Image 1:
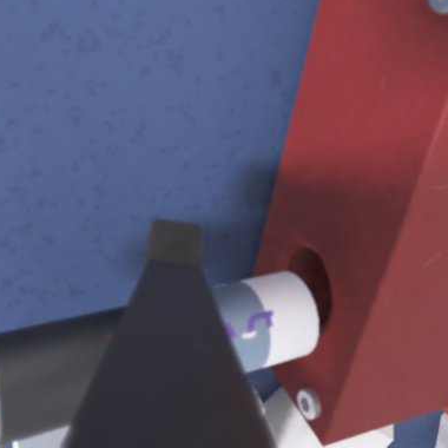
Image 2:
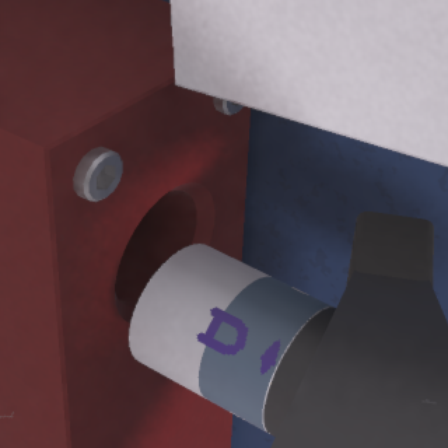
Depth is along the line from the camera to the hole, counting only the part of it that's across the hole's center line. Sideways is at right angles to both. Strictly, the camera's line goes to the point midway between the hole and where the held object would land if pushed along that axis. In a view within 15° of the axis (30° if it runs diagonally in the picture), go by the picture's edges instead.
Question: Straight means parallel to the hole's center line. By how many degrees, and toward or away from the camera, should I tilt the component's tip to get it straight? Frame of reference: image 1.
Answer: 2 degrees, toward the camera.

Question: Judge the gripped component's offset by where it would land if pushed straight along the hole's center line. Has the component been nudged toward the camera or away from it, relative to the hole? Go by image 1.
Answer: Toward it

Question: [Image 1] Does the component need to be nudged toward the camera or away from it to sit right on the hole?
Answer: Away from it

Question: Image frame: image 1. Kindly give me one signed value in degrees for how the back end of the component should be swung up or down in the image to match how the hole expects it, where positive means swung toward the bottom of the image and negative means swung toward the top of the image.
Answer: -3°

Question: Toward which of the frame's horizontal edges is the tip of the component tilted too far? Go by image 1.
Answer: Toward the top edge

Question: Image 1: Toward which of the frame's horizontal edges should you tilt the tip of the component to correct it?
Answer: Toward the bottom edge

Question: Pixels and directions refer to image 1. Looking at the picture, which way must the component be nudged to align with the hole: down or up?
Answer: Up

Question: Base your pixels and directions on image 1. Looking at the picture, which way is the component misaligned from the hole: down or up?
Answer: Down
